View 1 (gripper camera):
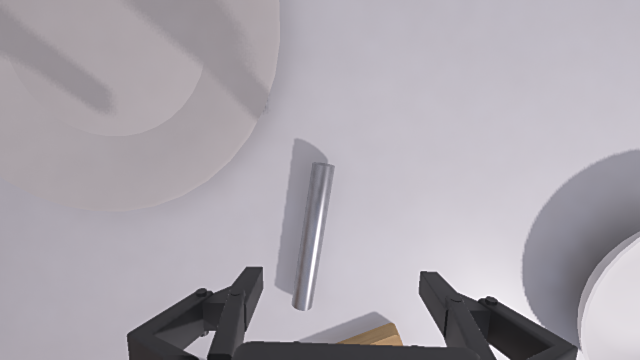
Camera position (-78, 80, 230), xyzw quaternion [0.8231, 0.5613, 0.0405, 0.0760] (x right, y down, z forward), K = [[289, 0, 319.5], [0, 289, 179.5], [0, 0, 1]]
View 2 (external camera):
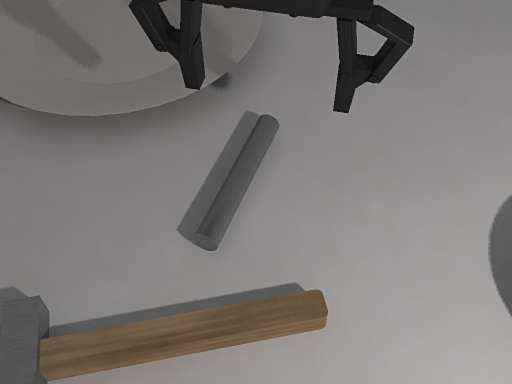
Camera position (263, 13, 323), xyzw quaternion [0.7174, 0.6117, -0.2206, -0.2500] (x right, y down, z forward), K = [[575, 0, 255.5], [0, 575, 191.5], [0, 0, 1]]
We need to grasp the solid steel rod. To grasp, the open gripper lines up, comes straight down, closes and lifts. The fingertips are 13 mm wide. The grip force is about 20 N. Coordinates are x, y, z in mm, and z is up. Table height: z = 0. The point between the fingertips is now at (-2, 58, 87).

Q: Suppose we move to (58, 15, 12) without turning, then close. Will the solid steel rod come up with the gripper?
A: No
